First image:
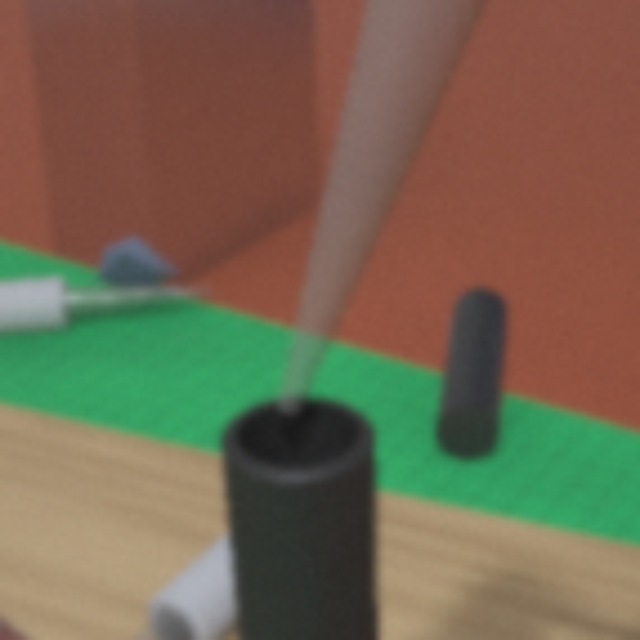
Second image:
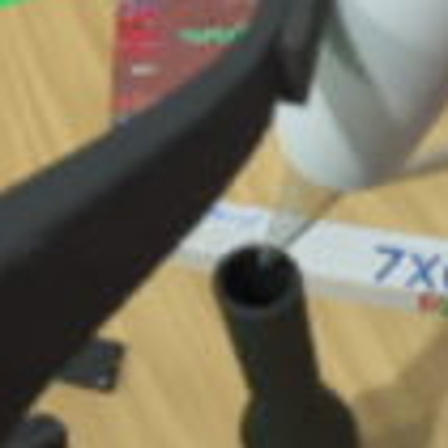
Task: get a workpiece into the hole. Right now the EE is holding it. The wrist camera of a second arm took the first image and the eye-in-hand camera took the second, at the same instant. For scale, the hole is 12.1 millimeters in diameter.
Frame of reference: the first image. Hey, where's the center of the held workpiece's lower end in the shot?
(289, 407)

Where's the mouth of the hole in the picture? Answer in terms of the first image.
(297, 433)

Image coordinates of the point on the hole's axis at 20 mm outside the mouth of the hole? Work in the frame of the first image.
(288, 245)

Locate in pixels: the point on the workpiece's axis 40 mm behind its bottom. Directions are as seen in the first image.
(417, 25)

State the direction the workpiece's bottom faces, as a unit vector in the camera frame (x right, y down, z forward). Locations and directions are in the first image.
[-0.30, 0.87, 0.40]

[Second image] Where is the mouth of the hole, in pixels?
(256, 278)

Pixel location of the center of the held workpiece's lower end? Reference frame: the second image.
(266, 260)

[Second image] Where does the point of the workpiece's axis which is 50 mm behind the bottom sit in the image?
(341, 135)

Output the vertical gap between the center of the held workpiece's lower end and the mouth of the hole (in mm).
0.7 mm

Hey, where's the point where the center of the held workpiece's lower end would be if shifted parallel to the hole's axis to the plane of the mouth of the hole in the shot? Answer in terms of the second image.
(266, 262)

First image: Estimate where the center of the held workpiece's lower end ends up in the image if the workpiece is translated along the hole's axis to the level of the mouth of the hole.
(289, 414)

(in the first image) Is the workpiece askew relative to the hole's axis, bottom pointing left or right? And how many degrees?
left, 19°

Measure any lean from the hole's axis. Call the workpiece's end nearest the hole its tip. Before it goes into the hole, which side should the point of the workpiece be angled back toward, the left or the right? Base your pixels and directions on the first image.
It should be angled back toward the right.

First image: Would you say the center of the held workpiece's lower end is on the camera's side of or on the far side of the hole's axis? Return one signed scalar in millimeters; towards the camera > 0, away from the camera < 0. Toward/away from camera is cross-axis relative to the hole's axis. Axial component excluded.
-3.6

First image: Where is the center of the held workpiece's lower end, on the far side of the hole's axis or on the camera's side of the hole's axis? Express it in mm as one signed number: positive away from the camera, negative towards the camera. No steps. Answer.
3.6

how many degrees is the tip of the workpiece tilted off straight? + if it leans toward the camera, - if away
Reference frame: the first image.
+3°

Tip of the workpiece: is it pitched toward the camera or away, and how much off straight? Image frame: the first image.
Toward, 3°

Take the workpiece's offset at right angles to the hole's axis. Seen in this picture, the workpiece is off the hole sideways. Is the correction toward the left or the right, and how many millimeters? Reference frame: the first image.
Toward the right, 0.7 mm

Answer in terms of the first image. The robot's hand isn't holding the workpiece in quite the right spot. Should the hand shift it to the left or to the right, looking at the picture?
It should shift it to the right.

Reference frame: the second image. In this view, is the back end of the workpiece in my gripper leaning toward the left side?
No

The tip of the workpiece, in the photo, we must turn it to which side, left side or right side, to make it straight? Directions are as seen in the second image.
right

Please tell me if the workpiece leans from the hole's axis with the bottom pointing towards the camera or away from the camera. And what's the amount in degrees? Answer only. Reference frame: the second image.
away, 13°

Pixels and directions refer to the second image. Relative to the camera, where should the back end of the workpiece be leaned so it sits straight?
Away from the camera
